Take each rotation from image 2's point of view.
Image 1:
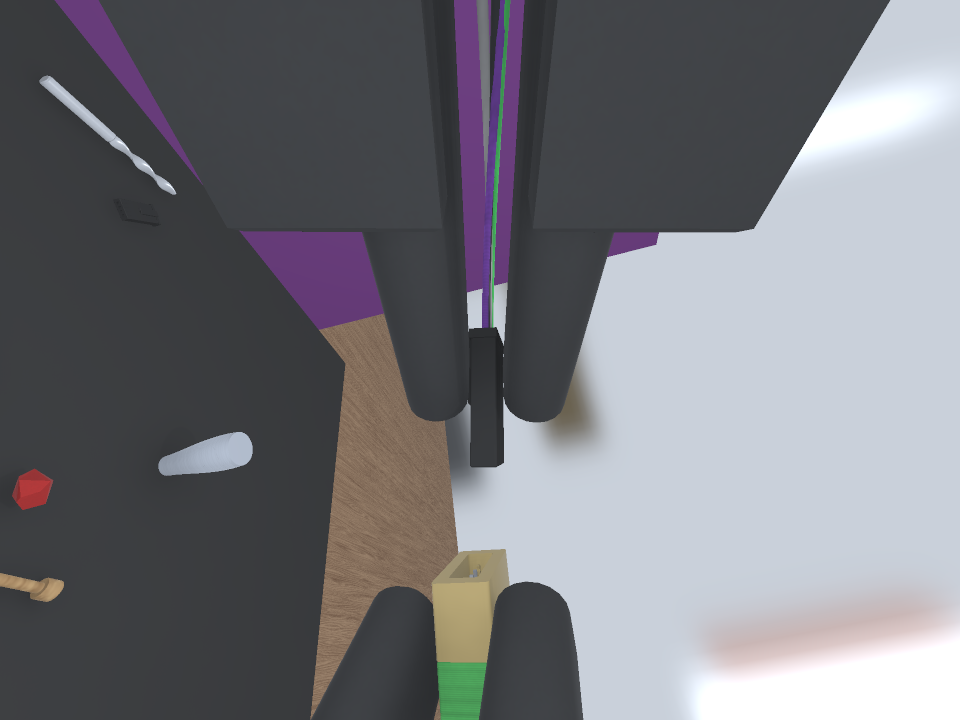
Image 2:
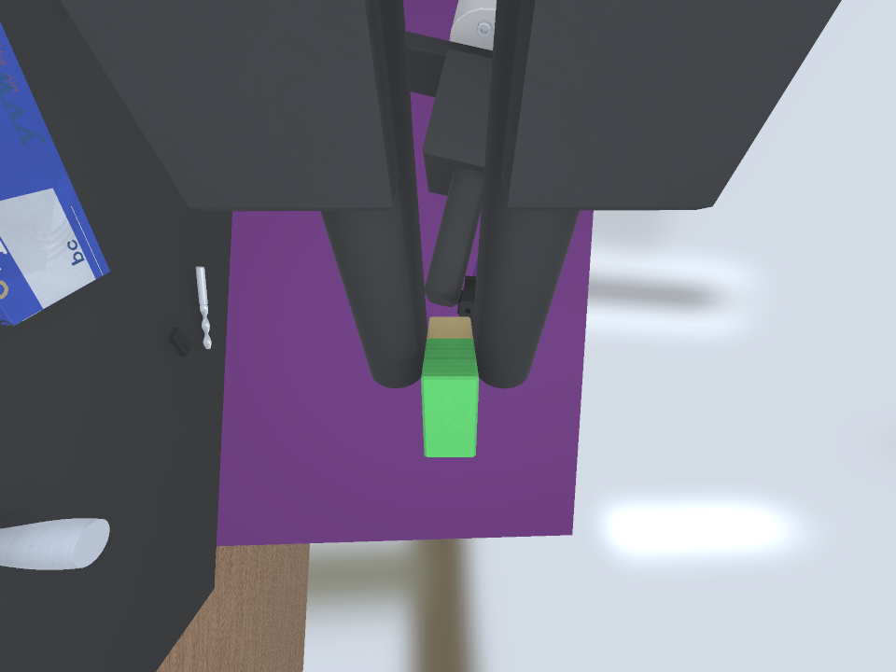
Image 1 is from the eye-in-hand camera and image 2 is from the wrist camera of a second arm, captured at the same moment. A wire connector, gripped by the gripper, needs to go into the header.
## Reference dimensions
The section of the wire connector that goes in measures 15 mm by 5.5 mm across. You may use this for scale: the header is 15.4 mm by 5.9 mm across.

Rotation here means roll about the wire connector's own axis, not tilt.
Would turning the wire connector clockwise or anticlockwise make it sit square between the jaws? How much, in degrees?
8° clockwise

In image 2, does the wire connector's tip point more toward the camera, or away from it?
Toward
